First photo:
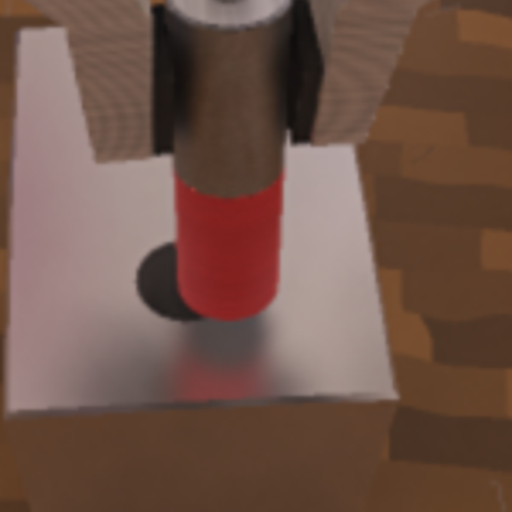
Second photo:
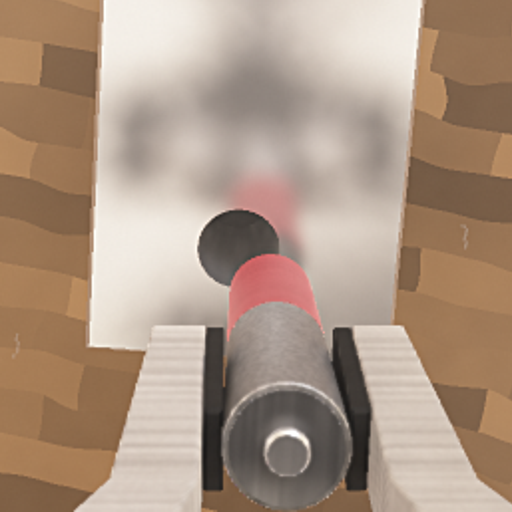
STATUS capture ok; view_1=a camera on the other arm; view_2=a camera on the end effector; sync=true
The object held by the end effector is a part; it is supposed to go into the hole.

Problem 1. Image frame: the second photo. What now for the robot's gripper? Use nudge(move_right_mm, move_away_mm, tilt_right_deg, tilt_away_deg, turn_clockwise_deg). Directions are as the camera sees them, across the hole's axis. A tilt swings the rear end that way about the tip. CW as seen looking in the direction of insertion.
nudge(-5.2, -6.0, 0, 7, 0)
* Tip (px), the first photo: (228, 284)
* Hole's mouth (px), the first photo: (185, 279)
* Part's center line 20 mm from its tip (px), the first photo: (228, 182)
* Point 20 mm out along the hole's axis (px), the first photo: (185, 196)
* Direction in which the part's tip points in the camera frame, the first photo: [0.02, 0.53, 0.85]
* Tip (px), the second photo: (270, 294)
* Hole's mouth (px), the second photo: (238, 249)
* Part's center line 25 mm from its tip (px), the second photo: (276, 353)
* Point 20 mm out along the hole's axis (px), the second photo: (239, 301)
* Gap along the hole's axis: 6.2 mm
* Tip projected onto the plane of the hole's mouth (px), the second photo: (269, 278)
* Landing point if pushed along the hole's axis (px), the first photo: (227, 307)
